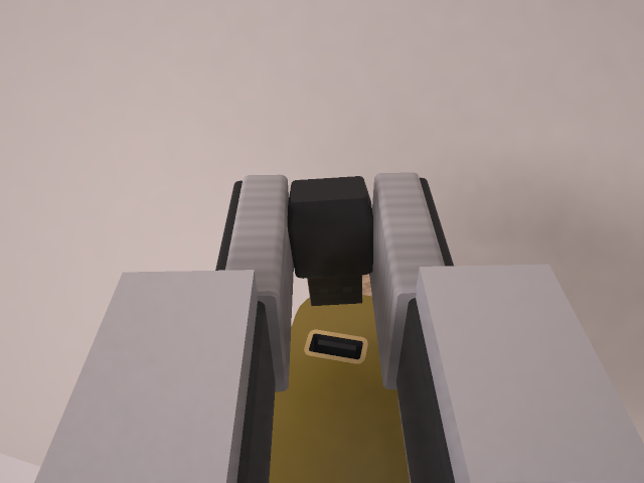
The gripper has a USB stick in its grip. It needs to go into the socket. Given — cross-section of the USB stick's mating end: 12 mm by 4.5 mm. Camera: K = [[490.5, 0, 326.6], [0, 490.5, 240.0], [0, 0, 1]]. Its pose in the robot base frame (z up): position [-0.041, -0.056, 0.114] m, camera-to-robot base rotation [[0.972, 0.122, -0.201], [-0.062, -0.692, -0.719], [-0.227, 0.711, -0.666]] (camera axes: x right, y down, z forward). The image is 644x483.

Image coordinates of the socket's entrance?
(336, 346)

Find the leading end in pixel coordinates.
(336, 297)

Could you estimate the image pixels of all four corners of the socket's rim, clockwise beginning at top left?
(313, 333), (363, 341), (359, 360), (308, 351)

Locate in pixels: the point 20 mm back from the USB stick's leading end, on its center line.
(331, 238)

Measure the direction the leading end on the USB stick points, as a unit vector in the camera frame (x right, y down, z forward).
[0.06, 0.69, 0.72]

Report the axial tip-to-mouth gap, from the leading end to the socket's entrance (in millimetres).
11.9 mm

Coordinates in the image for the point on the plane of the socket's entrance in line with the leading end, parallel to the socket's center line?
(338, 326)

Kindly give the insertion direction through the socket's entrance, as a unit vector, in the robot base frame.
[0.00, -1.00, 0.00]

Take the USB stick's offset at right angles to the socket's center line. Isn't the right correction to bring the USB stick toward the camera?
Yes

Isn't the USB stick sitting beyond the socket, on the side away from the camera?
Yes

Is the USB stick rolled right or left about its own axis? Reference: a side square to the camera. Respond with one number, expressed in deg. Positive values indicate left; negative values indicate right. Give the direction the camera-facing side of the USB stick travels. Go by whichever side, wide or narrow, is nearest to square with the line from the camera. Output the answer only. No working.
1.5

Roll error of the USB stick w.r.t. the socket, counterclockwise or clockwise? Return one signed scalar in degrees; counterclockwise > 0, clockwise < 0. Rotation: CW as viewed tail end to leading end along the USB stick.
14.5

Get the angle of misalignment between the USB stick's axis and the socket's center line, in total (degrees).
0.0 degrees
